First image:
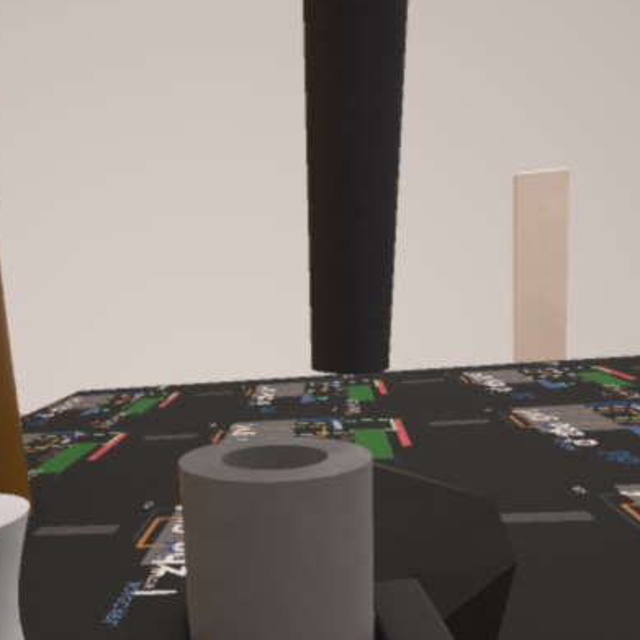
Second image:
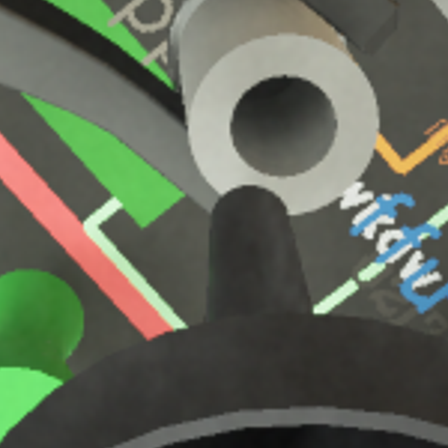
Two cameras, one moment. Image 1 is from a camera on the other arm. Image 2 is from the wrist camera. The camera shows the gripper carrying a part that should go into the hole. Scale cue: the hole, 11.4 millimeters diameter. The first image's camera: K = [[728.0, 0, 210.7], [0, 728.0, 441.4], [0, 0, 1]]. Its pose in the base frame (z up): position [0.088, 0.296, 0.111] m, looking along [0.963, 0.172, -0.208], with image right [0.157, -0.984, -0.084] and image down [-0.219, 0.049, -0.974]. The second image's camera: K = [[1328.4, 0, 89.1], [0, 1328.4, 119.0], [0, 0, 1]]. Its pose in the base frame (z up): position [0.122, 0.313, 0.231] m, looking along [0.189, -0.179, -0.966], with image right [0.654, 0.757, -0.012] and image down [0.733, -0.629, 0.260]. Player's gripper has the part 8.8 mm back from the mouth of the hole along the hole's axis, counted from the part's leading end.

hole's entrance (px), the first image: (274, 456)
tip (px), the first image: (349, 367)
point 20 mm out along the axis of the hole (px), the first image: (266, 262)
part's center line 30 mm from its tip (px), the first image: (354, 55)
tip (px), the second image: (249, 222)
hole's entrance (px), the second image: (283, 126)
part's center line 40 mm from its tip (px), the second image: (268, 406)
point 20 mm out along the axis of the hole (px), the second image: (307, 189)
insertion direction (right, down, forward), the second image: [0.03, -0.28, 0.96]
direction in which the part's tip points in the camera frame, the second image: [0.08, -0.26, 0.96]
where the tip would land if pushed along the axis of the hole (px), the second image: (242, 193)
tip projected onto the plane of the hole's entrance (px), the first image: (351, 448)

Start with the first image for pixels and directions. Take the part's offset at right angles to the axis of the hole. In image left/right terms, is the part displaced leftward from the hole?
No

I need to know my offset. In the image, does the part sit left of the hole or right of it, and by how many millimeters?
Right of it, 8.2 mm

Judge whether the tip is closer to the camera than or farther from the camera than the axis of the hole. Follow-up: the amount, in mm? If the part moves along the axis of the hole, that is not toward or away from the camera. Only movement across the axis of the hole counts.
farther, 2.9 mm

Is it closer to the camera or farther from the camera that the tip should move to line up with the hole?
closer

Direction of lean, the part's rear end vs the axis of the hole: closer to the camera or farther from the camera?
closer

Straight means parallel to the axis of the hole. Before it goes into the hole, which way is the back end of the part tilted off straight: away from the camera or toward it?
The back end is tilted 3° toward the camera.

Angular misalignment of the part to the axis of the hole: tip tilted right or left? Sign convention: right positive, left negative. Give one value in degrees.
-1
